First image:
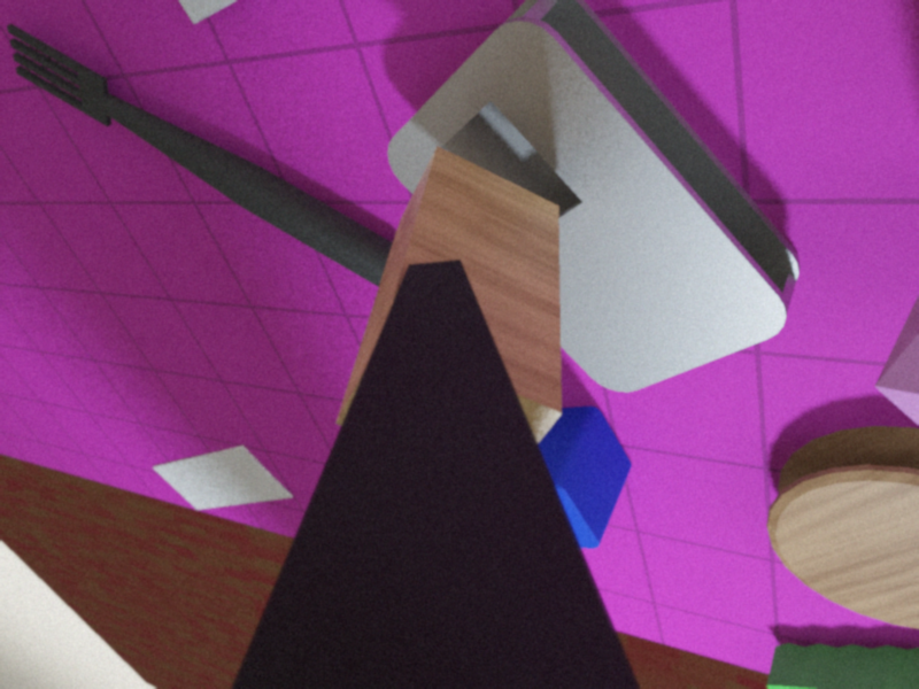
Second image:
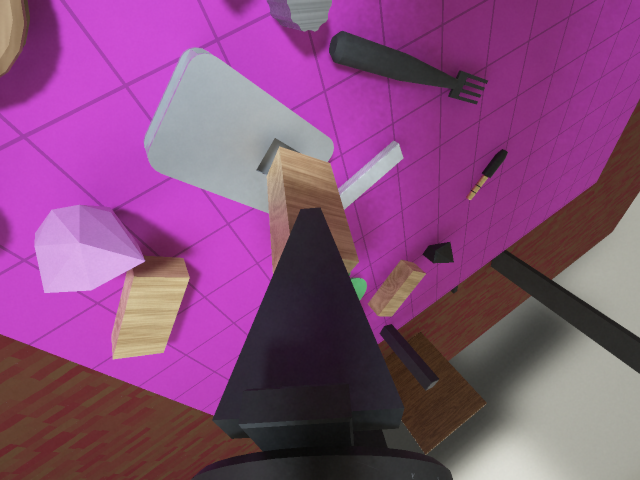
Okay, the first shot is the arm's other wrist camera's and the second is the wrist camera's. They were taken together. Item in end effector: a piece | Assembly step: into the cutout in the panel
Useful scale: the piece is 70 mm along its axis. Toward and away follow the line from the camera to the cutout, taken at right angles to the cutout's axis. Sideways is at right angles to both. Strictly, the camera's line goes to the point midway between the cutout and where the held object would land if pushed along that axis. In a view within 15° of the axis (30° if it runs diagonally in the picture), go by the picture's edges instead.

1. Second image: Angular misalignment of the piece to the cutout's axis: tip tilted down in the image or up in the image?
up
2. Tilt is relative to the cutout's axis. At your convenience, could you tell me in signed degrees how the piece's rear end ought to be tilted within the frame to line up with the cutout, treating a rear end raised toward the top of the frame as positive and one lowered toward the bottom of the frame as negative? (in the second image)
+22°
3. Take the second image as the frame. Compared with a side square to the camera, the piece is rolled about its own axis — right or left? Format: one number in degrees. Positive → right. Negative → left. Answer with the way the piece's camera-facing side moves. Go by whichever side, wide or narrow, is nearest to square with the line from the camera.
31
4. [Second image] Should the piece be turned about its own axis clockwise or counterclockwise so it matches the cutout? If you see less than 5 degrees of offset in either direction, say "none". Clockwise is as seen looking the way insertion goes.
clockwise
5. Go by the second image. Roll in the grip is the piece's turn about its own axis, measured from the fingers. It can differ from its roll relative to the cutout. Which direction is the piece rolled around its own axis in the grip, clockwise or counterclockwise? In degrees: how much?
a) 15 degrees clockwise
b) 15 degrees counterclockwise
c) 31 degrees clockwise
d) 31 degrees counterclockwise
c
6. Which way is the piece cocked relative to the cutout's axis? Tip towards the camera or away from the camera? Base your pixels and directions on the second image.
away
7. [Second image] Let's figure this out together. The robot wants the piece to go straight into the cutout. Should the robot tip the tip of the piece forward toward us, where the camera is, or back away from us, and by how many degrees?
Forward toward us, 6 degrees.
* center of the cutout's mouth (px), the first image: (508,175)
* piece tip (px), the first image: (478,212)
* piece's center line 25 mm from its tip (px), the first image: (469,270)
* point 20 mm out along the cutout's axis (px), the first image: (472,221)
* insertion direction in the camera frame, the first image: [0.44, -0.65, 0.62]
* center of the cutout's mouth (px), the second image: (286,165)
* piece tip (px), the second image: (298,169)
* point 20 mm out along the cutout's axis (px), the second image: (301,180)
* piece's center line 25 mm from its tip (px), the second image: (303,199)
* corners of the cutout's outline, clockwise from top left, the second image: (274,137), (313,161), (295,189), (256,170)
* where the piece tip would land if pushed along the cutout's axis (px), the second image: (288,160)
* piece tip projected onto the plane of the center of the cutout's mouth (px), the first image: (501,183)
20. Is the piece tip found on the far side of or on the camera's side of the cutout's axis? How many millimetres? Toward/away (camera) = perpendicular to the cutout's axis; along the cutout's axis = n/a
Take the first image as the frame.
far side, 3.2 mm
